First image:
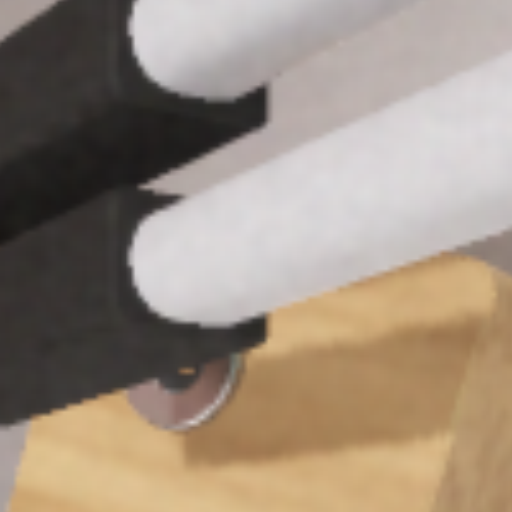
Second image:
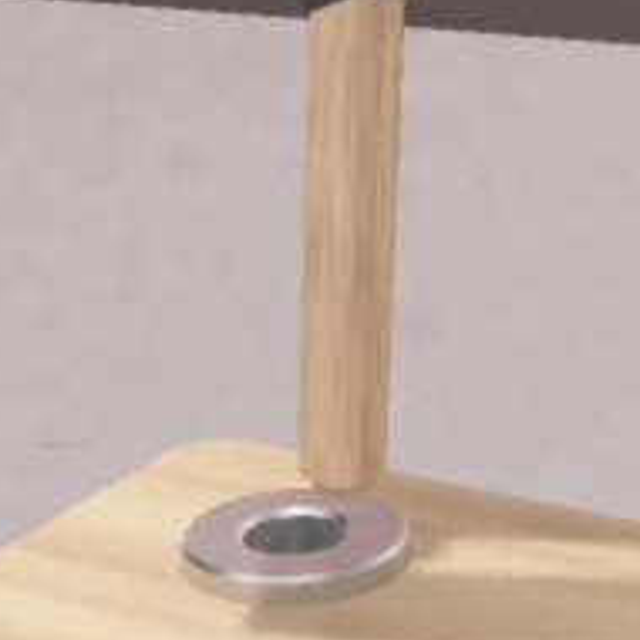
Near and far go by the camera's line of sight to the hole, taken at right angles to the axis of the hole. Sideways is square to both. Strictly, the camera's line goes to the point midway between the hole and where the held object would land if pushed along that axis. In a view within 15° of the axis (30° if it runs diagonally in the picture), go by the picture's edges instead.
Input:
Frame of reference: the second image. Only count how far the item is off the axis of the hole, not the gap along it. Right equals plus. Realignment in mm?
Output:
-3.2 mm
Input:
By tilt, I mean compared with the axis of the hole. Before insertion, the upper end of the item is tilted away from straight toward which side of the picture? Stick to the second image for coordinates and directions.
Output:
Right
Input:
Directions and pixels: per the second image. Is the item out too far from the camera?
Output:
No
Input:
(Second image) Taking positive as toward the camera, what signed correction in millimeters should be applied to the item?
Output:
-1.1 mm
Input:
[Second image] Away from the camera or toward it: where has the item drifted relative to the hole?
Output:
Toward it
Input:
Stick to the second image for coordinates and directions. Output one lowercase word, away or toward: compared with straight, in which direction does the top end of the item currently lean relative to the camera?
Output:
toward
